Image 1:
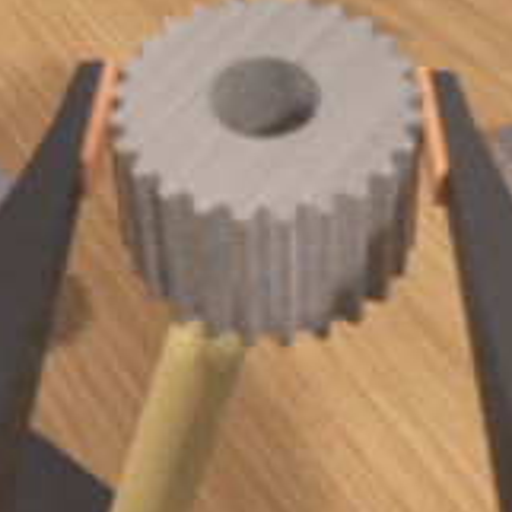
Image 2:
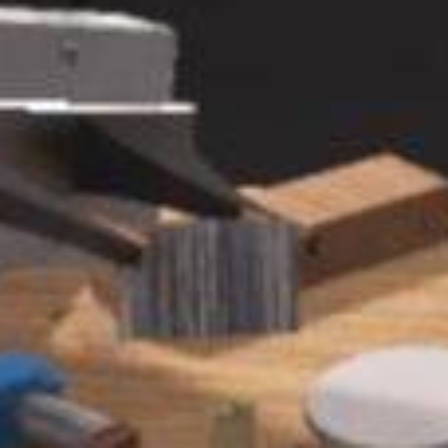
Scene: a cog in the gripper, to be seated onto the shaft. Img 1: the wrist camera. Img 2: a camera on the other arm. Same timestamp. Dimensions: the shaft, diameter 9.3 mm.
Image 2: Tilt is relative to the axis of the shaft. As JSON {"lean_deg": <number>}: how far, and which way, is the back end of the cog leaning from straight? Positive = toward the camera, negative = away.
{"lean_deg": -25}
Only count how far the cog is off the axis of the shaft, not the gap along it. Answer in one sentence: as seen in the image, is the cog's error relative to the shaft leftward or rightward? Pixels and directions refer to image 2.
Its error is leftward.
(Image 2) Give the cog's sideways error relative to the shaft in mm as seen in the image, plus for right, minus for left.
-2.4 mm
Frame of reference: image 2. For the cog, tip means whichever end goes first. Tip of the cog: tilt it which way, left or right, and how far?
5° to the right
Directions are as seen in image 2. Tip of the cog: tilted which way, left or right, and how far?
5° to the left
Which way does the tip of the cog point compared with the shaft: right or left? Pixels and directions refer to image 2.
Left
